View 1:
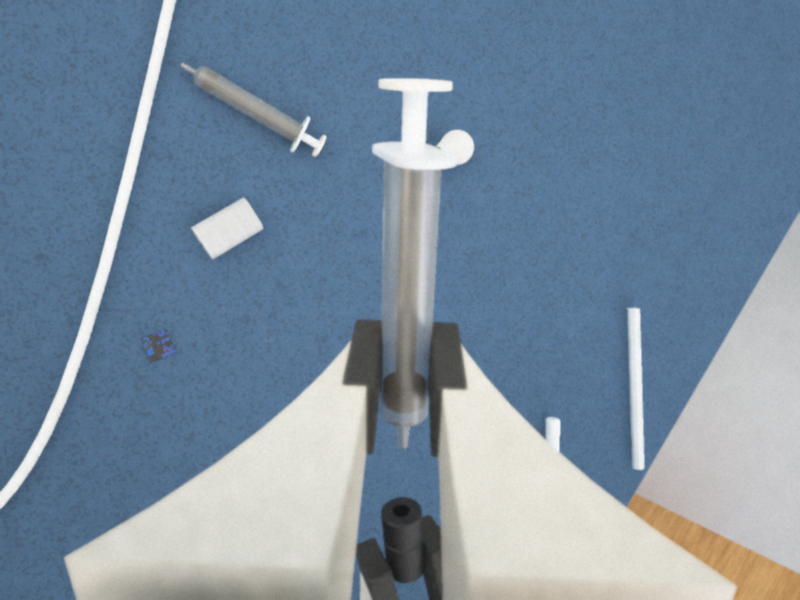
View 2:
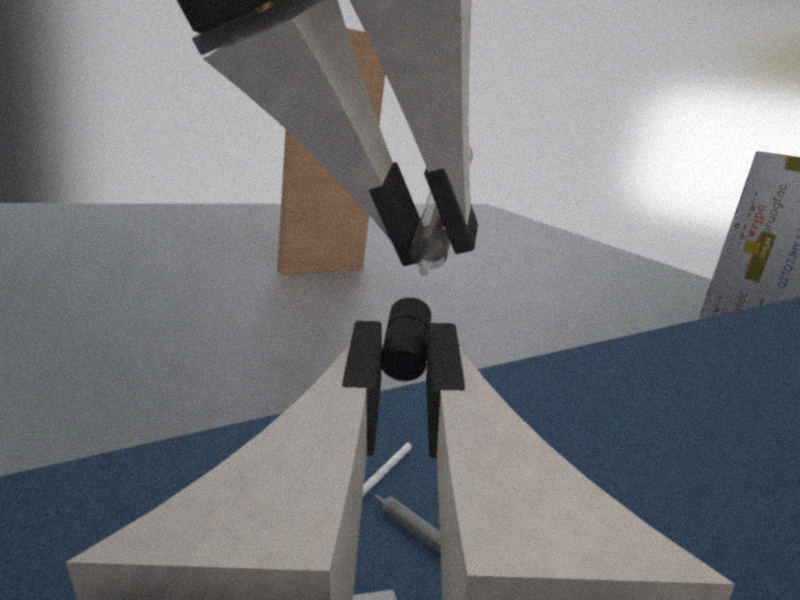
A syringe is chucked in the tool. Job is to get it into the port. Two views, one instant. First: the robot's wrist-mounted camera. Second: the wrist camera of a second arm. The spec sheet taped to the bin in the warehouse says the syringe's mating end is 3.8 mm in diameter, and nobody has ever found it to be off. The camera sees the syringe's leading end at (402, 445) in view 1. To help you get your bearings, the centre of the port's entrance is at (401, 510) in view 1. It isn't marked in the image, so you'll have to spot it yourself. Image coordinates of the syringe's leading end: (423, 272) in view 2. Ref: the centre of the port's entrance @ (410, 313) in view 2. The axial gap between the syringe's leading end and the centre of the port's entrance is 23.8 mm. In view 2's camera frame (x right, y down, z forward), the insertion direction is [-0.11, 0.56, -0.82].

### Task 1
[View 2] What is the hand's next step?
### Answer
Tilt the syringe's rear end 4.2° left and 4.0° to the far side, pivoting on its leading end. Shift the syringe 2 mm left. Then slide it straight in.
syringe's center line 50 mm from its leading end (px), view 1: (408, 286)
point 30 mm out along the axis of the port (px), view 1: (394, 428)
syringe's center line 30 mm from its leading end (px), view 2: (435, 227)
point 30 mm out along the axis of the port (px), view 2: (419, 263)
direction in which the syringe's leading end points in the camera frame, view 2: [-0.19, 0.60, -0.78]
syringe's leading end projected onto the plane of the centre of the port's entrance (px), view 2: (417, 313)
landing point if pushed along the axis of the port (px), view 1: (407, 509)
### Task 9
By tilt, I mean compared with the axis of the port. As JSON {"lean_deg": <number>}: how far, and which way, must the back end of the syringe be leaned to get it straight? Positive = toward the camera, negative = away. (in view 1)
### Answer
{"lean_deg": -2.0}
